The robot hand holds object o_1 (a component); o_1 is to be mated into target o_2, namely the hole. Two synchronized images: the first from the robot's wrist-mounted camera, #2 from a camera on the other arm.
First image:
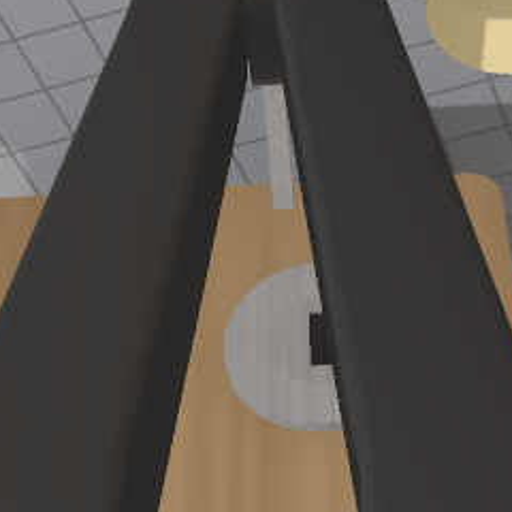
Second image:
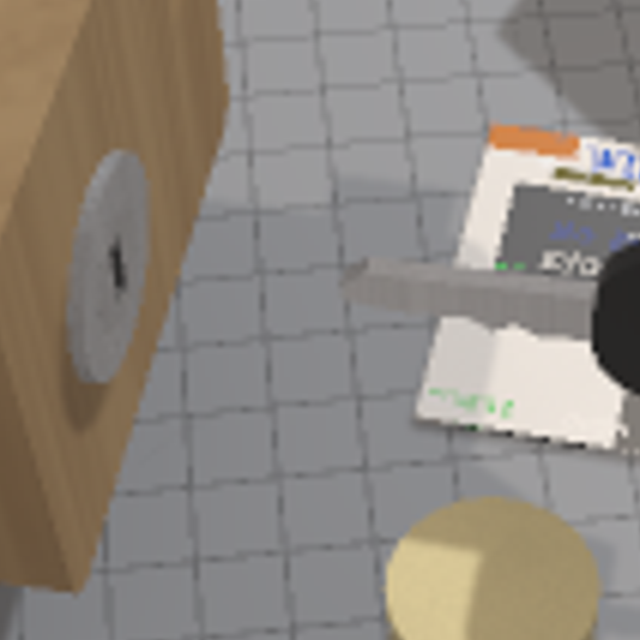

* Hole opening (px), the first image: (321, 338)
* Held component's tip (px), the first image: (285, 201)
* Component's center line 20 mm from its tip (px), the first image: (275, 84)
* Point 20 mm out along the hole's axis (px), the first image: (314, 235)
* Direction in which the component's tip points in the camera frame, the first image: [0.00, 0.79, 0.62]
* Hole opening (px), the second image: (117, 268)
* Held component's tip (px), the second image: (342, 284)
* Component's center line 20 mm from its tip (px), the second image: (528, 305)
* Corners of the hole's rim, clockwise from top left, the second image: (116, 233), (125, 281), (119, 302), (109, 254)
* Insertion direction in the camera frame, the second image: [-0.99, -0.14, 0.05]
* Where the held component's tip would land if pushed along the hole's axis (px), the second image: (128, 259)
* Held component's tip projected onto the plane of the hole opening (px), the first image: (295, 324)
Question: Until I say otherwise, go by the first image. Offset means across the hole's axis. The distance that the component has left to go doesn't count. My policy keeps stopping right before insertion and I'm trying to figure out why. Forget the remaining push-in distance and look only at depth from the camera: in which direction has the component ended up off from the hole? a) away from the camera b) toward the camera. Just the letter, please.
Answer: a
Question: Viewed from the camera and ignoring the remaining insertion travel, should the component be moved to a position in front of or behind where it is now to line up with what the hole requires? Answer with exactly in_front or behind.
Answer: in_front
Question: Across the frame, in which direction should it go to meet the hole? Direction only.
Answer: right
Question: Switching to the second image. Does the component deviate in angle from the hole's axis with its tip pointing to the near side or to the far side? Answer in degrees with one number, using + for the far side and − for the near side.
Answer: 1
